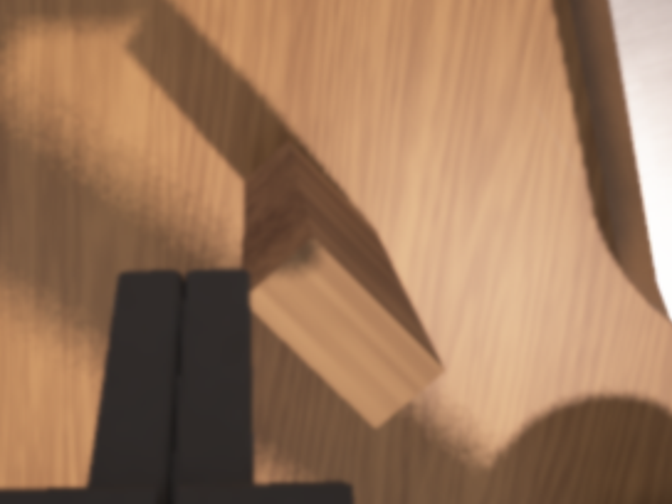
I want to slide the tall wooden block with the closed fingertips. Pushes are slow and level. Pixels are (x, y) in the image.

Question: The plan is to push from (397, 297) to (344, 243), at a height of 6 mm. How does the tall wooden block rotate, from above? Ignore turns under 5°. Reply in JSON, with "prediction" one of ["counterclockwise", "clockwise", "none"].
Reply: {"prediction": "none"}
